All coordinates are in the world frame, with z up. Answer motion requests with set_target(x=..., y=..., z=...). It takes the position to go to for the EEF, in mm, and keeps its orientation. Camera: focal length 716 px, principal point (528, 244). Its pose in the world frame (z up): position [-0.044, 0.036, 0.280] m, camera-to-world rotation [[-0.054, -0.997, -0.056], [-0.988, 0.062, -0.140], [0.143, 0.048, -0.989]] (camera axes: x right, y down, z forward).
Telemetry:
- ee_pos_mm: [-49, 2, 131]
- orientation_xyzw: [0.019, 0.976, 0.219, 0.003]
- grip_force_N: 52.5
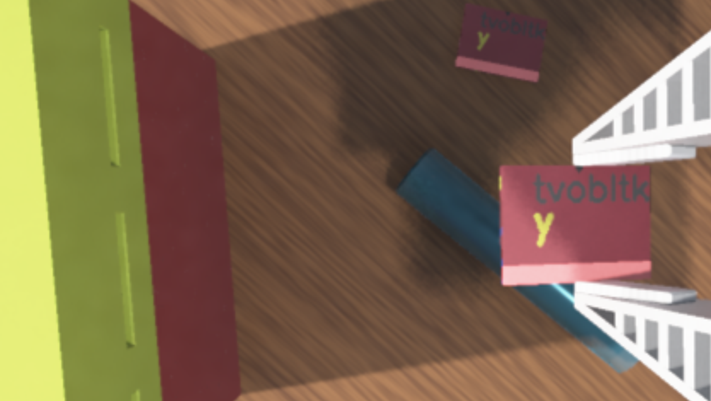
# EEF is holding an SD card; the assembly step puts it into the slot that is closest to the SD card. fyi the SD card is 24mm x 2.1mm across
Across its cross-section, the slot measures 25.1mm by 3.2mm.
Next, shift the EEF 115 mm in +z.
set_target(x=-49, y=2, z=246)

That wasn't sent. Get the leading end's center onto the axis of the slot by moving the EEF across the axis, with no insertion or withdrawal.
set_target(x=-55, y=2, z=131)
